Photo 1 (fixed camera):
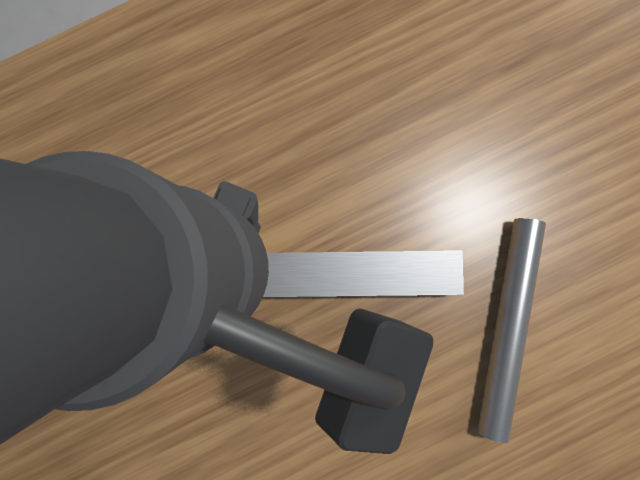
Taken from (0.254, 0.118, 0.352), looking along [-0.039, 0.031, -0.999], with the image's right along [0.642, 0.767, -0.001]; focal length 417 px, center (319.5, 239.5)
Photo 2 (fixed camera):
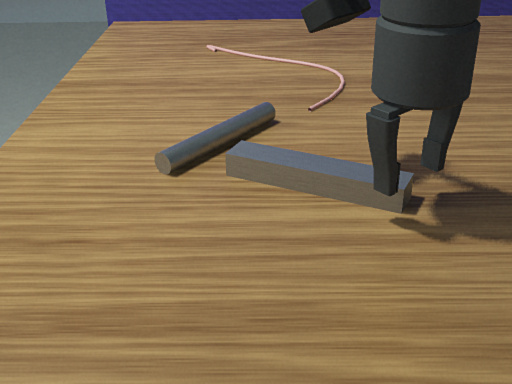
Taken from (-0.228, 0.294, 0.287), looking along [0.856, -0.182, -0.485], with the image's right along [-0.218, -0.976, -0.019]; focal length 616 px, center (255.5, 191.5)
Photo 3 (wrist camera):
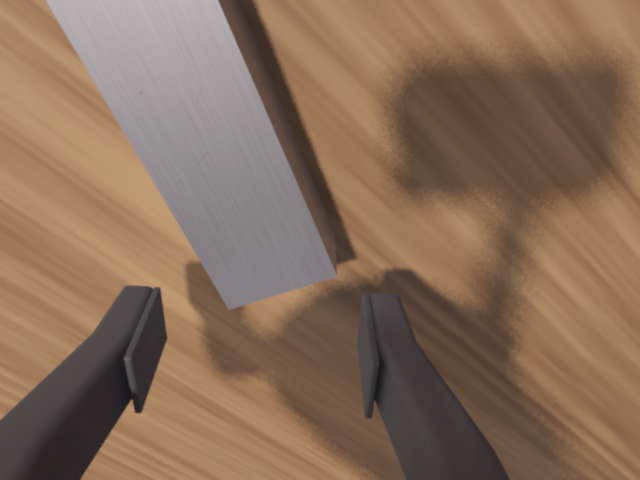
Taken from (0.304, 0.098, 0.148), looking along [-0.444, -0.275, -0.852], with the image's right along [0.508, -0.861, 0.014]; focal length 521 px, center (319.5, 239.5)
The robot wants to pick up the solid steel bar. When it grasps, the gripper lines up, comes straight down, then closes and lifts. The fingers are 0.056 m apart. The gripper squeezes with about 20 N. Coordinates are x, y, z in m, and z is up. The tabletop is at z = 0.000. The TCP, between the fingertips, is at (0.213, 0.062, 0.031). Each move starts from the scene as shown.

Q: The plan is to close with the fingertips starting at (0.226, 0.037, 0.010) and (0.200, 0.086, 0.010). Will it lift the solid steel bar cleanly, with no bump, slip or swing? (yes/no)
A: no

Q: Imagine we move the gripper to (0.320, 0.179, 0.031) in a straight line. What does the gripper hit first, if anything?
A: Nothing

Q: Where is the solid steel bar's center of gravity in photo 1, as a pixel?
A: (347, 273)

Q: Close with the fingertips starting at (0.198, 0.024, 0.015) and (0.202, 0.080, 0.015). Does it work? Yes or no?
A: No

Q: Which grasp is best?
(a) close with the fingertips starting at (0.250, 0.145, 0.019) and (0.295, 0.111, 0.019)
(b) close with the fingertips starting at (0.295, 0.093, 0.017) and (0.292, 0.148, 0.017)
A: (a)

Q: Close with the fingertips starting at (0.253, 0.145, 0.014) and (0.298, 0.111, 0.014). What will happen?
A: It's held firmly, and lifts cleanly.

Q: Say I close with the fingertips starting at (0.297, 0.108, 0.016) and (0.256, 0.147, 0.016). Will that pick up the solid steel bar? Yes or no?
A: Yes
